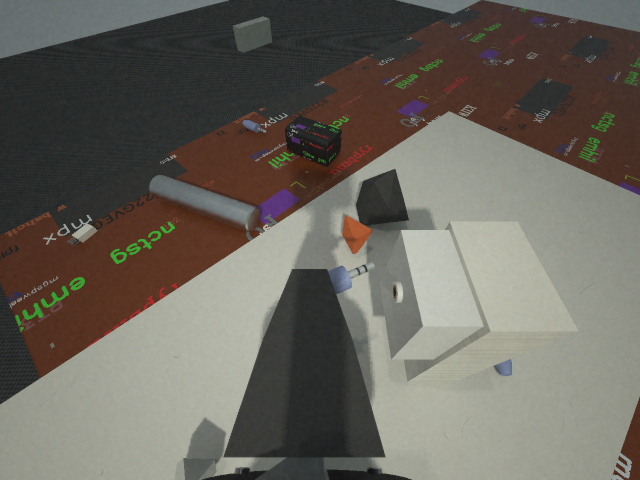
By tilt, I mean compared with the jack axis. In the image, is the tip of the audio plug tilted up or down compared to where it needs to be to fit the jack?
up
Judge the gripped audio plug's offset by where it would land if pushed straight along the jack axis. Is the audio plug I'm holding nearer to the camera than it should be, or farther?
It's nearer than it should be.
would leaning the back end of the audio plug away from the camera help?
yes
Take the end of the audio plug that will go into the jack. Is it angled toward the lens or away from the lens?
Away from the lens
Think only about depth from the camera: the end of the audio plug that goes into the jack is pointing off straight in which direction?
Away from the camera
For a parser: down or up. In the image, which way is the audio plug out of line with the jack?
up
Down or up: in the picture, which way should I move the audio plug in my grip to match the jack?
down
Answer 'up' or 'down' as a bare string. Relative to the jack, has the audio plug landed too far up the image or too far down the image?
up
